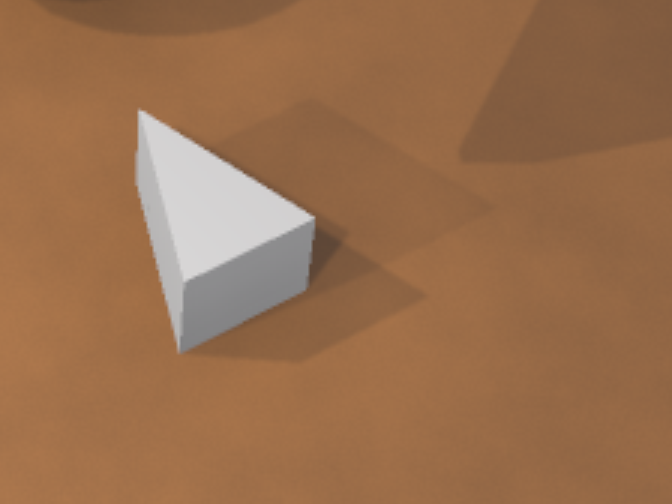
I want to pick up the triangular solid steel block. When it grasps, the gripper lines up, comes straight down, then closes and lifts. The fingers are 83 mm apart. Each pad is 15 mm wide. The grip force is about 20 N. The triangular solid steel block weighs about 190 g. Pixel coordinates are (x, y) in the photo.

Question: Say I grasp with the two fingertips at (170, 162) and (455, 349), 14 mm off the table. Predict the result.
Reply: A finger hits the triangular solid steel block on the way in.
